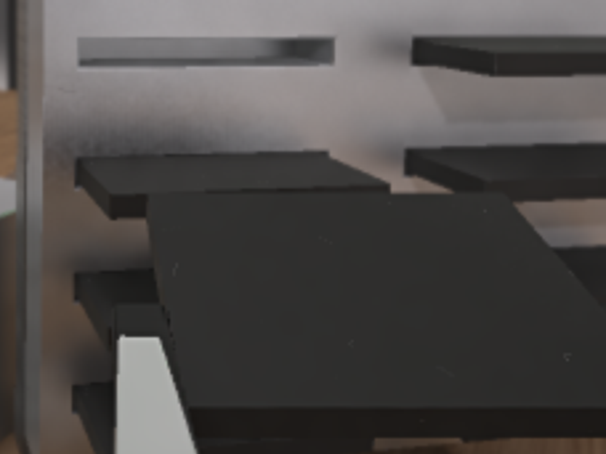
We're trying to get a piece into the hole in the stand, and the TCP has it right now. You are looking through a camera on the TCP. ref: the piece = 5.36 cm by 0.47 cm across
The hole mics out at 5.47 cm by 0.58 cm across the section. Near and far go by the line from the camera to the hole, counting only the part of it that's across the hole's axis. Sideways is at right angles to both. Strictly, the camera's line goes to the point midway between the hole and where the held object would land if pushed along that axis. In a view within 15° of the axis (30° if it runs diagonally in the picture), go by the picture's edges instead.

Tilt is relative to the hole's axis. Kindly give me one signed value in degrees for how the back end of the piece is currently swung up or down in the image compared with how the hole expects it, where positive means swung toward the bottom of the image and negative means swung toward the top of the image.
+20°

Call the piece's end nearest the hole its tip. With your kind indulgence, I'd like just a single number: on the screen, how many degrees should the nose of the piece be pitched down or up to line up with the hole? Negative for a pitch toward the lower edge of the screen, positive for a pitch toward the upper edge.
-20°

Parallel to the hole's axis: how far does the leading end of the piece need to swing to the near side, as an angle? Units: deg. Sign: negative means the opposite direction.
3

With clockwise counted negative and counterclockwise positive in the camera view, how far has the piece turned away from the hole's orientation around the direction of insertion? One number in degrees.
+2°

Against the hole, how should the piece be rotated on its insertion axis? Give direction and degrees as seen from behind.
Clockwise 2°

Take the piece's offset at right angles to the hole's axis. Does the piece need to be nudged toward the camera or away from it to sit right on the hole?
Toward it

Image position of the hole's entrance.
(209, 53)

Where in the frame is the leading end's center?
(323, 205)

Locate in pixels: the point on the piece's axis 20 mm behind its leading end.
(364, 288)

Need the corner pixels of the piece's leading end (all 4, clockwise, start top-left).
(147, 191), (502, 191), (496, 218), (145, 218)

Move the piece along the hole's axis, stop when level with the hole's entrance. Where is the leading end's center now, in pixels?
(206, 140)

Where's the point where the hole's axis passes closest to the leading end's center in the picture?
(329, 86)
